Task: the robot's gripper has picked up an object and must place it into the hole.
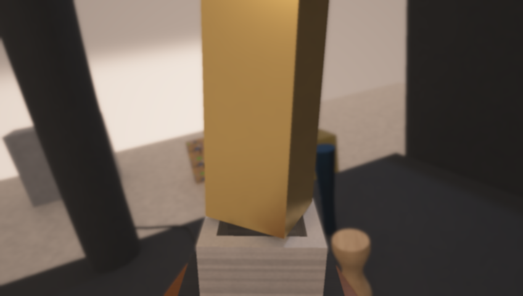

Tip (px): (262, 208)
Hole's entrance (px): (262, 211)
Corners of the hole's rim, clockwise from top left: (226, 191), (298, 192), (307, 236), (216, 235)
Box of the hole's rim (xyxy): [216, 191, 307, 236]
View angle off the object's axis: 62 degrees
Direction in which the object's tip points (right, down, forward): [-0.03, 0.96, 0.28]
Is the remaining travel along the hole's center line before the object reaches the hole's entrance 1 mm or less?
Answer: Yes
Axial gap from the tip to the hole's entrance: 1.0 mm
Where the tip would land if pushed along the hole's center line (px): (262, 211)
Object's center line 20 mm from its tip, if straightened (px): (262, 134)
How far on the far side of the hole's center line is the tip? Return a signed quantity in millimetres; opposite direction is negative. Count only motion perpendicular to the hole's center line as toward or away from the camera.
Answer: -0.1
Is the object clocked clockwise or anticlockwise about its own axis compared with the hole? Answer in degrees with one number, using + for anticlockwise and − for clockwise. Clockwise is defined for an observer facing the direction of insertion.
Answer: -26
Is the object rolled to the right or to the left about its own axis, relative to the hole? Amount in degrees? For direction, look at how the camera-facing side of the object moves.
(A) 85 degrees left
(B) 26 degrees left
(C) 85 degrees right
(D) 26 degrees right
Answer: B
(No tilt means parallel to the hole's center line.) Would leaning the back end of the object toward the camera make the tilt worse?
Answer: No
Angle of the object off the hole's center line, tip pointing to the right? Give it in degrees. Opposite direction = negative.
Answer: -1
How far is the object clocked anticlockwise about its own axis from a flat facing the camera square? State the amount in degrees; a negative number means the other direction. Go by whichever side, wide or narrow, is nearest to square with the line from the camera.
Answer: -25
